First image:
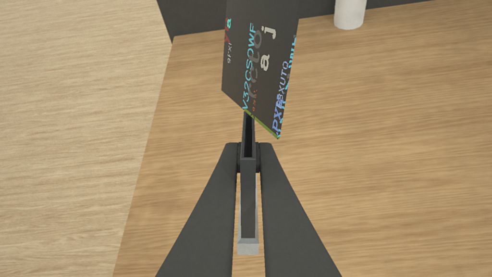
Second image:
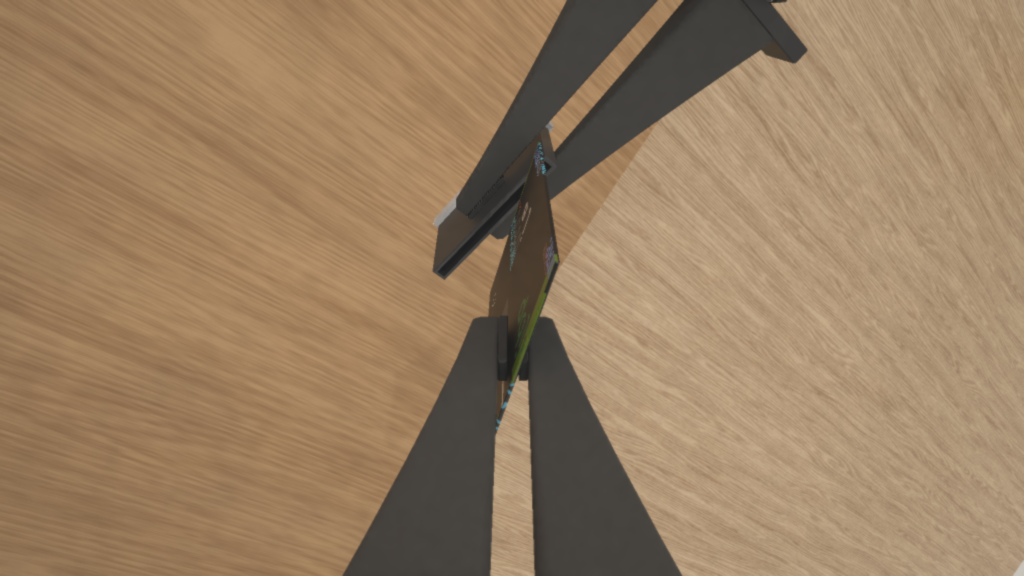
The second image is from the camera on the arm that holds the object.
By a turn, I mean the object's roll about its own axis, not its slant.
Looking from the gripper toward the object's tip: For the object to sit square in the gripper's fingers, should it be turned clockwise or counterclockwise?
Counterclockwise
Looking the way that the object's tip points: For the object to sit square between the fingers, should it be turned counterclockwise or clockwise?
Counterclockwise
